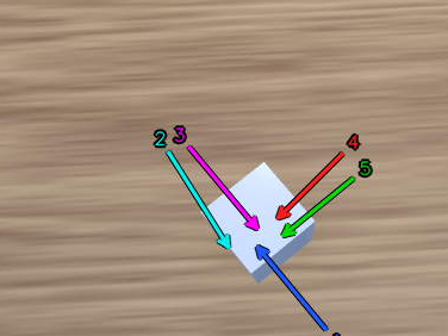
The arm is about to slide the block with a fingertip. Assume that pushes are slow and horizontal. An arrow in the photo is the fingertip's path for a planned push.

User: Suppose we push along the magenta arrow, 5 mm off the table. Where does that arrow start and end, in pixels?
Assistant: From (189, 147) to (256, 228)

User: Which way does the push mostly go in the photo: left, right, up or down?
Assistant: down

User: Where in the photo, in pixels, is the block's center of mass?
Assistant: (260, 227)

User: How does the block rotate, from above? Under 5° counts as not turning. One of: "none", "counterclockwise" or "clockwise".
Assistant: none
